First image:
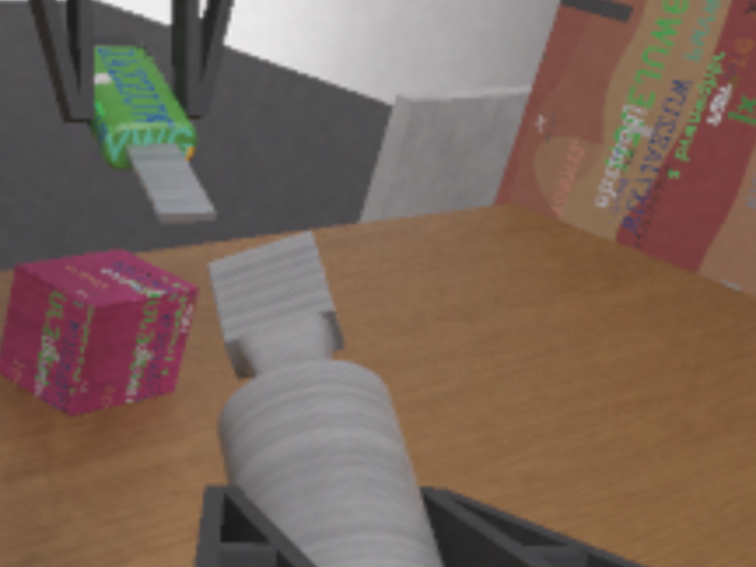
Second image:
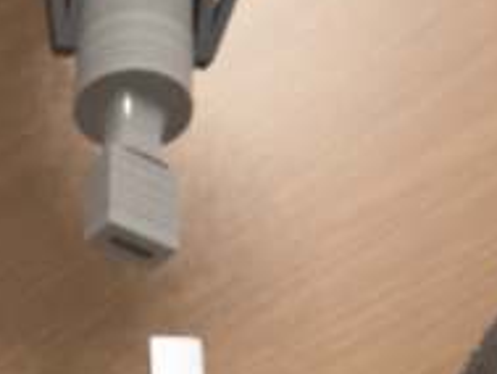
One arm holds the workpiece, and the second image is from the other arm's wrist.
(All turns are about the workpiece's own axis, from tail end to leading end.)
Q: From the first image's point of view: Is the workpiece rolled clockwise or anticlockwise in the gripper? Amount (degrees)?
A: 25° anticlockwise

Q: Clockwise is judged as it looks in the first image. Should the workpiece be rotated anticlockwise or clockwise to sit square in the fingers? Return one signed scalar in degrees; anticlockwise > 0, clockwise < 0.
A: -25

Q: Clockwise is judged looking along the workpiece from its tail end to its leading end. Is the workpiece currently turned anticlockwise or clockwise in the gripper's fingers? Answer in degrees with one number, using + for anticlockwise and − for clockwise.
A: 25

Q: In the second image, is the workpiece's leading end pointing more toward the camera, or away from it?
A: toward
